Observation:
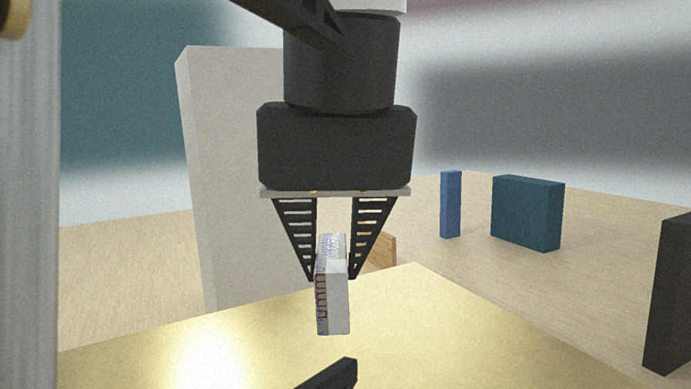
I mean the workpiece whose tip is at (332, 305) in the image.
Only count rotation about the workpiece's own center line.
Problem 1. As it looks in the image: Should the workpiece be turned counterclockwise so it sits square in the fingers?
No
